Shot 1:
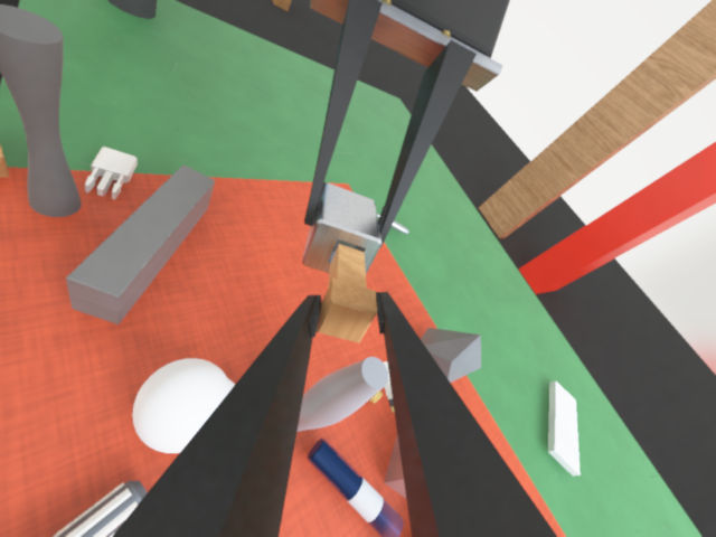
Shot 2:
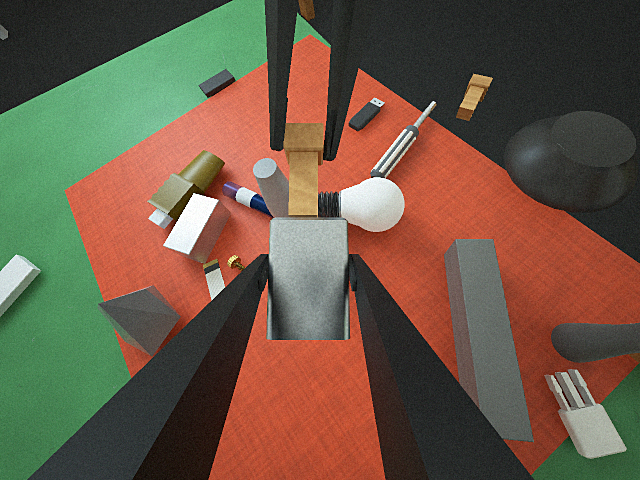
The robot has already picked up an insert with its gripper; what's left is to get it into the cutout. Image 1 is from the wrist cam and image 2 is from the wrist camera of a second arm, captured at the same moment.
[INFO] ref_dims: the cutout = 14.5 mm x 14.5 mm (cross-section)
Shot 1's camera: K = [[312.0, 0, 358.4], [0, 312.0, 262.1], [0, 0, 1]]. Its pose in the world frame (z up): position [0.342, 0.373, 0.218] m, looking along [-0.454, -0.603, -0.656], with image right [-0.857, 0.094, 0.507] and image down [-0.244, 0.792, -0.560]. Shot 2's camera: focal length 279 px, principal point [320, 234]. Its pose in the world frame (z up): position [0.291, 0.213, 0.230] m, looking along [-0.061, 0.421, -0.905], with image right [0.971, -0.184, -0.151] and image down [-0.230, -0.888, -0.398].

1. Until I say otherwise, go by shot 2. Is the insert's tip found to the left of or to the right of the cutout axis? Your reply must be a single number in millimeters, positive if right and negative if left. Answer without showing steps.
0

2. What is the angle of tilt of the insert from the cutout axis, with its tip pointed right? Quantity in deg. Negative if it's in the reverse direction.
0

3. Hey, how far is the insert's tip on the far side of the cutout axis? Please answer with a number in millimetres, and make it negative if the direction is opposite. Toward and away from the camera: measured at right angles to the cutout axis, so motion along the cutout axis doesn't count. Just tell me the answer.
0

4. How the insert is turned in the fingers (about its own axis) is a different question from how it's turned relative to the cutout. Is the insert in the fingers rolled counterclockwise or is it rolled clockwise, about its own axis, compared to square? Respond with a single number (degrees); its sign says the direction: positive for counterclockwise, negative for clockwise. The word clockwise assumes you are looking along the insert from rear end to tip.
-24

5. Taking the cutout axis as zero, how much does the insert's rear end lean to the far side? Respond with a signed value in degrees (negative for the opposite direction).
0
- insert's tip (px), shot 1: [346, 258]
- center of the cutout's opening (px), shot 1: [346, 255]
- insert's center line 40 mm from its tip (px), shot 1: [346, 315]
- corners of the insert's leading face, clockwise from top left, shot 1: [338, 244], [364, 252], [354, 272], [329, 264]
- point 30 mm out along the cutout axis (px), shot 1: [346, 294]
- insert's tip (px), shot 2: [303, 218]
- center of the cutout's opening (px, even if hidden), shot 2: [304, 223]
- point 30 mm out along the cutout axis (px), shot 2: [304, 164]
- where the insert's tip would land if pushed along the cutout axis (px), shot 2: [303, 223]
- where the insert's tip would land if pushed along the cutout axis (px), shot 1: [346, 255]
